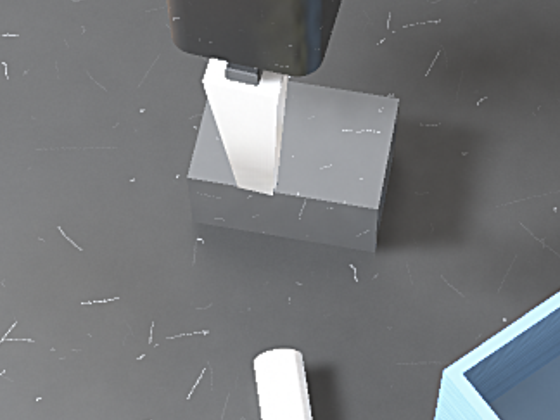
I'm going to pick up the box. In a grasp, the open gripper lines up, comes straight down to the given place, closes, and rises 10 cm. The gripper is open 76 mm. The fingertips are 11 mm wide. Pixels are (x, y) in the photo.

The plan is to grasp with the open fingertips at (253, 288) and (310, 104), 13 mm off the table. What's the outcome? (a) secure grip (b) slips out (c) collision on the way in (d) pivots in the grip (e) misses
a
